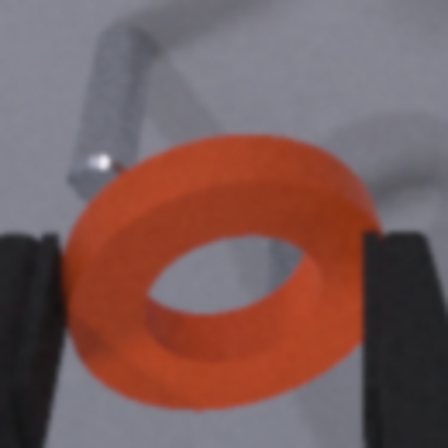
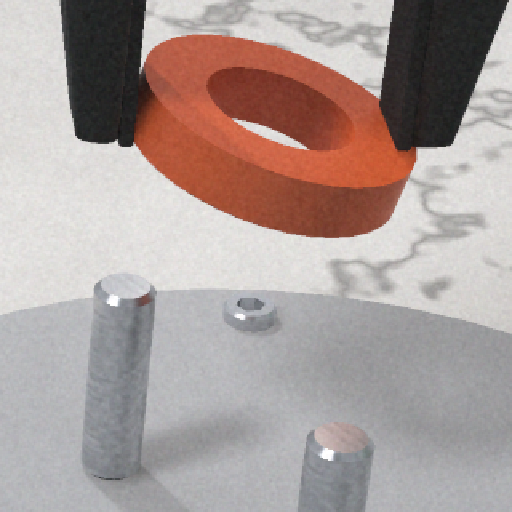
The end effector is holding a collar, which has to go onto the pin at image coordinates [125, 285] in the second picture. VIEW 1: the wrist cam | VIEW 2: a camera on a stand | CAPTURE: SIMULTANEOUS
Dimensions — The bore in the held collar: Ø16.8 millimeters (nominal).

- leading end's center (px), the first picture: (221, 252)
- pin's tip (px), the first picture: (99, 186)
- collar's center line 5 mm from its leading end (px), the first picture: (231, 290)
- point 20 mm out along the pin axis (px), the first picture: (72, 330)
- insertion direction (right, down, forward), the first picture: [0.00, -0.60, 0.80]
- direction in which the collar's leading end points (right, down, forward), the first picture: [-0.25, -0.60, 0.76]
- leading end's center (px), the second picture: (260, 159)
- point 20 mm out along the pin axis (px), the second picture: (139, 121)
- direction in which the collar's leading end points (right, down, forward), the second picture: [-0.28, 0.79, 0.55]
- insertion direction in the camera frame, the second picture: [-0.04, 0.83, 0.56]
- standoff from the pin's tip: 13.7 mm
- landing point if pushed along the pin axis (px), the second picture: (247, 269)
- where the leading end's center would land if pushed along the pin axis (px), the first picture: (230, 157)

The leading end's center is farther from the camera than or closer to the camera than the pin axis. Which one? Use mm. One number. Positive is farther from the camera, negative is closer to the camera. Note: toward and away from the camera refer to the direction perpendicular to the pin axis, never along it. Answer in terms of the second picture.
6.1

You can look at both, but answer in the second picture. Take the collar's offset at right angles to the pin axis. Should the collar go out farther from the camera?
No

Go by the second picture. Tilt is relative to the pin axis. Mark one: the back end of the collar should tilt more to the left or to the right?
left

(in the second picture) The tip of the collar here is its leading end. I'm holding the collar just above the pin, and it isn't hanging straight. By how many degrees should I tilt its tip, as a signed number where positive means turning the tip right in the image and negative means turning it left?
14°

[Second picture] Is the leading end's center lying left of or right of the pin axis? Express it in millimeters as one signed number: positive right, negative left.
13.1

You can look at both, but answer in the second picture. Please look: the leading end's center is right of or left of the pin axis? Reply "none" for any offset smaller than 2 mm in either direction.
right

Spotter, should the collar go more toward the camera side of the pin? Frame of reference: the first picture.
No

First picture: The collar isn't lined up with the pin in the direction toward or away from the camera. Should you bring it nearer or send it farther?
Farther
